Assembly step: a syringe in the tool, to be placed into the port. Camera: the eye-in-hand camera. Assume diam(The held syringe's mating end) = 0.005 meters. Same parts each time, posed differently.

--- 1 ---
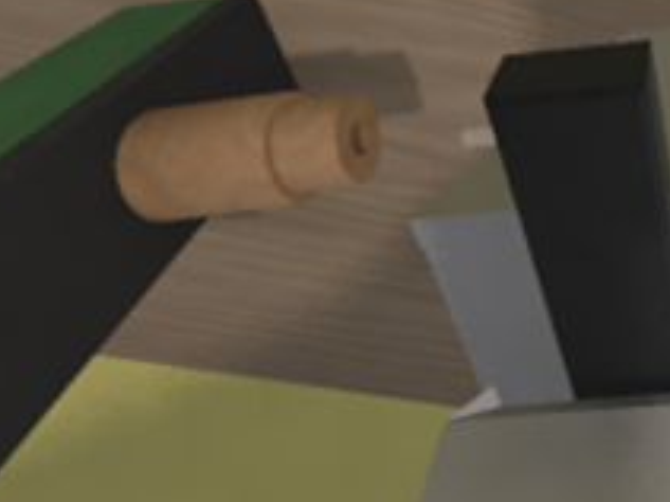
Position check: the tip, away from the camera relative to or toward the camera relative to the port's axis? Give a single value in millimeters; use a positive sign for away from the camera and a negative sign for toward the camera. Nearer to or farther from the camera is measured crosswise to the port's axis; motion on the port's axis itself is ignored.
6.0
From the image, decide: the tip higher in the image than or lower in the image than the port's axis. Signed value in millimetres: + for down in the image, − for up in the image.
2.6

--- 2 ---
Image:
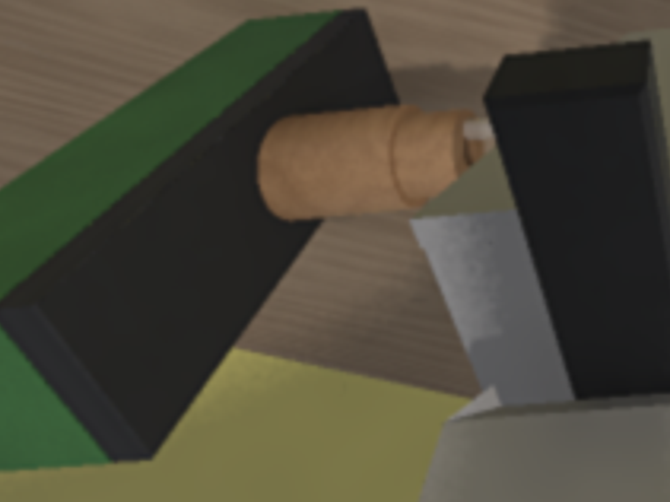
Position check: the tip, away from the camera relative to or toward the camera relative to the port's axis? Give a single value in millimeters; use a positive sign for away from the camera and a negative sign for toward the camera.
-1.7
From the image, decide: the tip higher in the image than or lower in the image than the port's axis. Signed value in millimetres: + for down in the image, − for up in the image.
-4.2

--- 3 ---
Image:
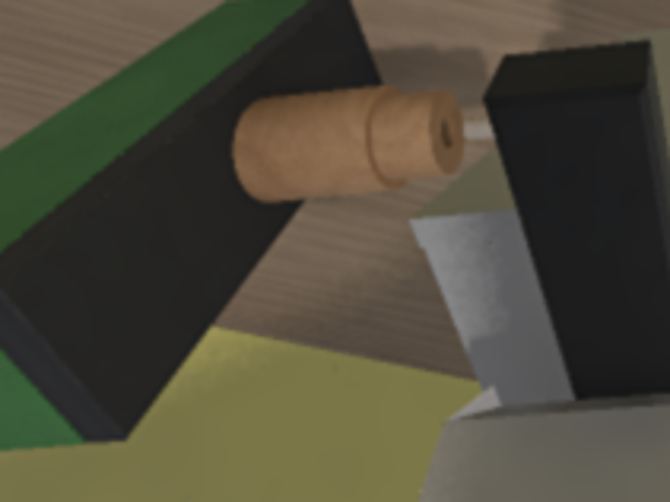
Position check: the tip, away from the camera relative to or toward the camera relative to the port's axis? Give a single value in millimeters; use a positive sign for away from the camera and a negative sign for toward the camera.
0.0
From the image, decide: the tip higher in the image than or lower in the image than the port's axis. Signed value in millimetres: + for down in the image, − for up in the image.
0.0

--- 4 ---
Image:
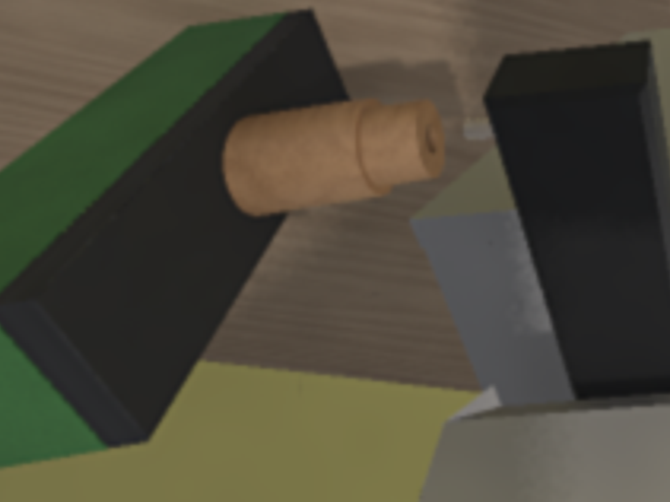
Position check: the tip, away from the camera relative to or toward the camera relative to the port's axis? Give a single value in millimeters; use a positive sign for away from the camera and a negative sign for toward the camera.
-10.2
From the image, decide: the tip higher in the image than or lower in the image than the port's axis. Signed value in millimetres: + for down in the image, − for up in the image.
-0.6

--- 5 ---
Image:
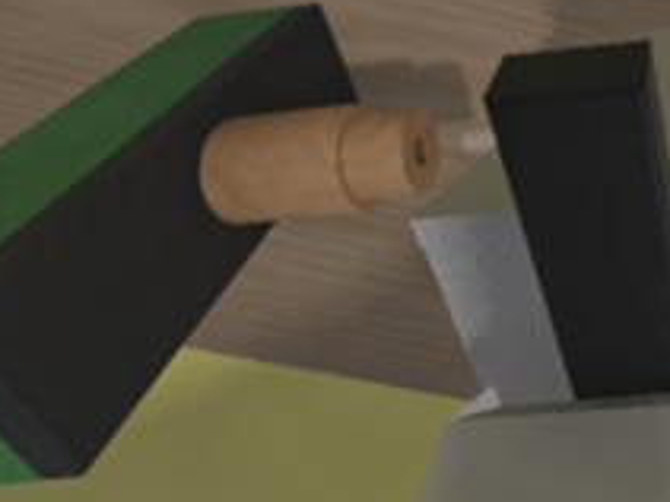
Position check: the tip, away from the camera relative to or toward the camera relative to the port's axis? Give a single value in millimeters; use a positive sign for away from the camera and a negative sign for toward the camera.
-0.7
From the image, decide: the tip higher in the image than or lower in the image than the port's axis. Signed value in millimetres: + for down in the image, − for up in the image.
-1.1
